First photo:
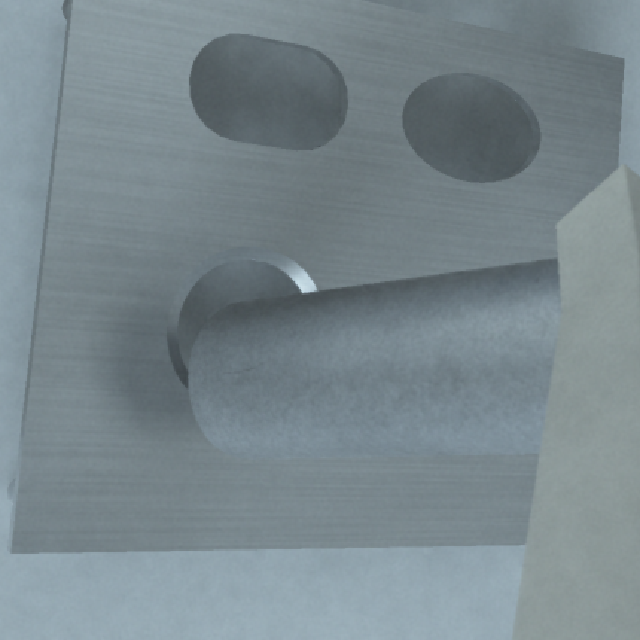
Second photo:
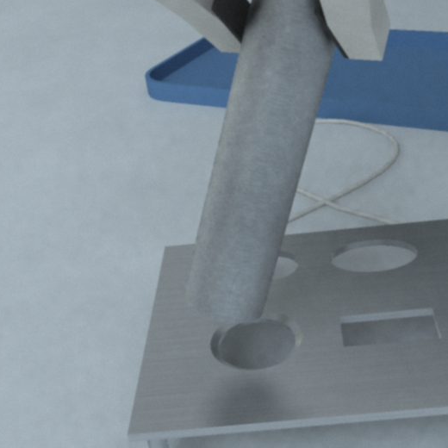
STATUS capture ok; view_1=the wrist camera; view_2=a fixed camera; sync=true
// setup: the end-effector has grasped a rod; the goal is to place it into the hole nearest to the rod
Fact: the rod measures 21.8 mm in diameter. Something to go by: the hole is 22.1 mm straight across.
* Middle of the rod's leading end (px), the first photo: x=250, y=379
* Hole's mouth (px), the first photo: x=249, y=330
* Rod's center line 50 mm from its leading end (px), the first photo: x=544, y=356
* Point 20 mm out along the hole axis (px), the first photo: x=300, y=334
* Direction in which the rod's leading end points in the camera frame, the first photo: [-0.77, 0.15, 0.62]
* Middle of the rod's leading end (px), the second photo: x=223, y=301
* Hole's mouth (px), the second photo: x=256, y=339
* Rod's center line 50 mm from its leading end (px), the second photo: x=268, y=124
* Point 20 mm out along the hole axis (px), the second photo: x=247, y=280
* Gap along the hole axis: 18.7 mm
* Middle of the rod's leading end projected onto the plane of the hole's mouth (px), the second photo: x=232, y=356
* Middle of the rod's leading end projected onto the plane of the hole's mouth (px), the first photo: x=205, y=371
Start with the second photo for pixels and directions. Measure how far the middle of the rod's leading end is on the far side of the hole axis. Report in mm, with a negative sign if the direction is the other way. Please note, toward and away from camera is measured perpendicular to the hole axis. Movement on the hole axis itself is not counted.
-5.8
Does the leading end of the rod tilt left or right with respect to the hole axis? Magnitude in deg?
Left, 21°
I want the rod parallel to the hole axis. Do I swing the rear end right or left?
Left
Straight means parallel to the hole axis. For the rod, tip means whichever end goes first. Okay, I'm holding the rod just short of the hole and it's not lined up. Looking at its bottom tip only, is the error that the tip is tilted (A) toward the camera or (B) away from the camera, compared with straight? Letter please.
A
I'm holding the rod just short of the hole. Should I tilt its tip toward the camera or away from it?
Away from the camera.
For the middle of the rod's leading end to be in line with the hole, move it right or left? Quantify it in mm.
Right, 7.2 mm
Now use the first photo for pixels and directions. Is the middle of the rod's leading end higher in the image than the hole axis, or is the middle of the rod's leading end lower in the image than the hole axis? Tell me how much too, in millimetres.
Lower, 7.0 mm
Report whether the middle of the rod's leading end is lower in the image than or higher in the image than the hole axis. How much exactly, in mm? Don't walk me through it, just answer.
Lower, 7.0 mm
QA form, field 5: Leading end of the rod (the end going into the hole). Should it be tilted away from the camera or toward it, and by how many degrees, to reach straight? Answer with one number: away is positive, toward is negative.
20°
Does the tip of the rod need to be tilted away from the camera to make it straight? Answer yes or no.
yes
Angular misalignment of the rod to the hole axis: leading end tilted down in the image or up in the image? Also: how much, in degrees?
Down, 8°
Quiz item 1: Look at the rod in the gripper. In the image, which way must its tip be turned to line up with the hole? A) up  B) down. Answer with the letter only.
A
